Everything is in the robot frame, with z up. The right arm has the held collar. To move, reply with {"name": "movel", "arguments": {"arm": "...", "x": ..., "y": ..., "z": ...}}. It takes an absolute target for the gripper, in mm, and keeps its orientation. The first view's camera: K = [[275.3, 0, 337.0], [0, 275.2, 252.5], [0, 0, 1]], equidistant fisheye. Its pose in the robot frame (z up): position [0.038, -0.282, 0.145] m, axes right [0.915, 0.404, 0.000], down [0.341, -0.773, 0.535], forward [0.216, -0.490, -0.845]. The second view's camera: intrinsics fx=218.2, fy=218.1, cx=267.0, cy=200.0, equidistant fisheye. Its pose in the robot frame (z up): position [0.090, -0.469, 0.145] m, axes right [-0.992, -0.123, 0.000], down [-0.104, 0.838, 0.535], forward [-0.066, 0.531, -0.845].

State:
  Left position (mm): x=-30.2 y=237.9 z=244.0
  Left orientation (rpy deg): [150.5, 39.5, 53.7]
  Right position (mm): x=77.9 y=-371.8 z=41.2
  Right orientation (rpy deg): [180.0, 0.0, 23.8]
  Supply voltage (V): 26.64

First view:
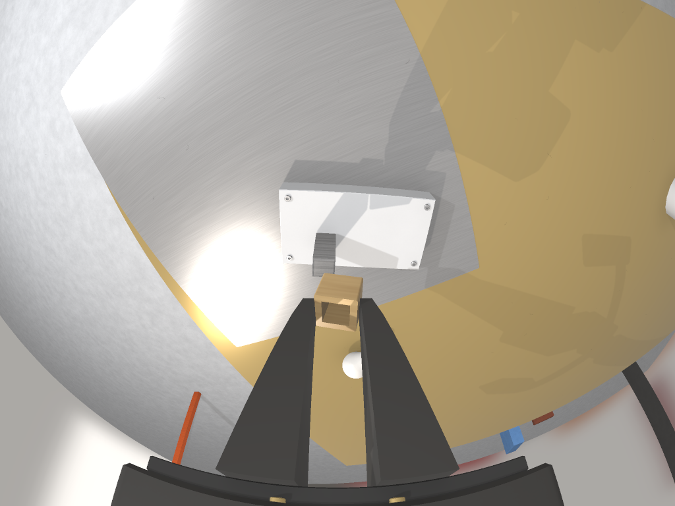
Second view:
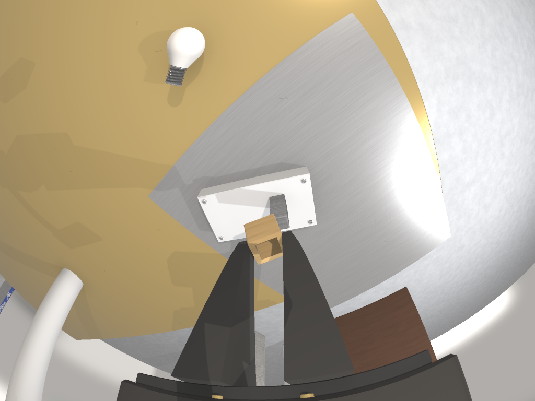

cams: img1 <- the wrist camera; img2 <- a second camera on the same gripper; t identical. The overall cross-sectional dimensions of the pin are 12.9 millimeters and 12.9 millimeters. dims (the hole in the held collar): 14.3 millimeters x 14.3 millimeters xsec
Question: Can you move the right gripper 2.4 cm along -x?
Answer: {"name": "movel", "arguments": {"arm": "right", "x": 53.9, "y": -371.8, "z": 41.2}}
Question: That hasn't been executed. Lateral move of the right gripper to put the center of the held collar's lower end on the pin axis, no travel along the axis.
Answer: {"name": "movel", "arguments": {"arm": "right", "x": 65.1, "y": -370.0, "z": 41.2}}
